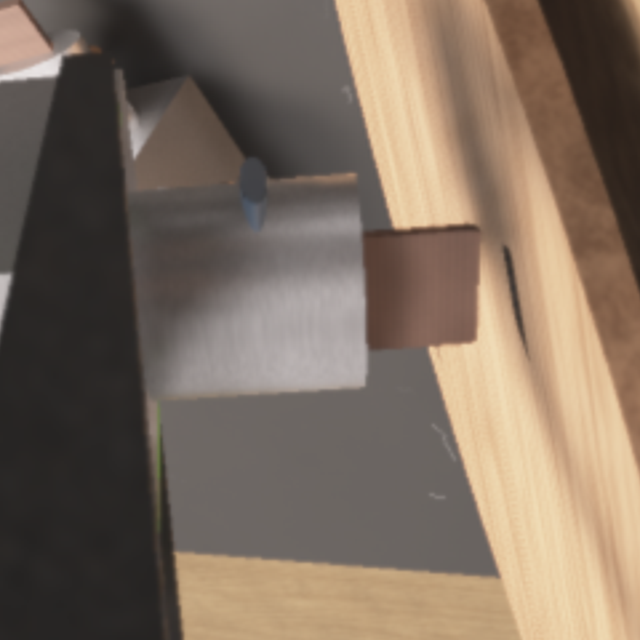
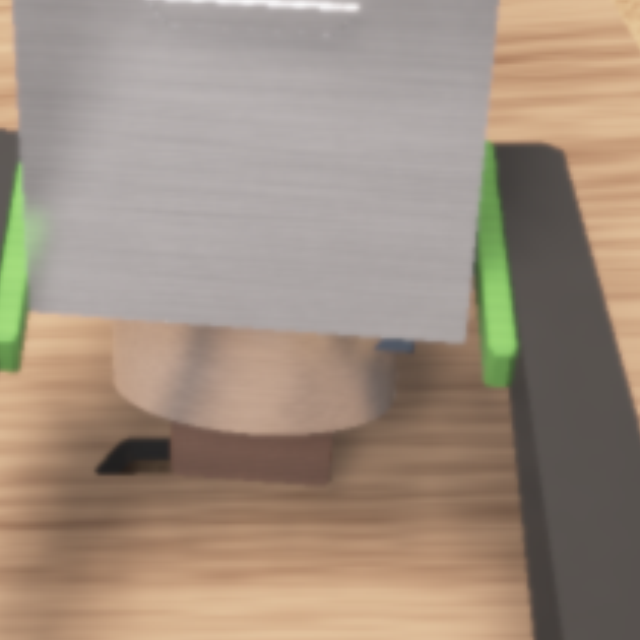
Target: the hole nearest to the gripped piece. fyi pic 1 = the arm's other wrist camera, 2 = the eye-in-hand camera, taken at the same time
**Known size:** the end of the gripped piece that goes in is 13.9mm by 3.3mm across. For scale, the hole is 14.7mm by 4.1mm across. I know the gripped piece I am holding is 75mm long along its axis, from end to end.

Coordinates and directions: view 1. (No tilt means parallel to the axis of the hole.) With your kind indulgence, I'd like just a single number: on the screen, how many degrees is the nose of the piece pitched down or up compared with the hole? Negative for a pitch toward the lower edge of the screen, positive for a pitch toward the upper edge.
-12°

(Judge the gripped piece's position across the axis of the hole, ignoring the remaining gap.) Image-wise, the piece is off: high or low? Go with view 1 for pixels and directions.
High

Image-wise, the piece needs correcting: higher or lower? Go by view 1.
Lower

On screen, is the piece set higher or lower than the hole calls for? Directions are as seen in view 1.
higher

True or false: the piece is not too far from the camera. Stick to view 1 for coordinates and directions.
True
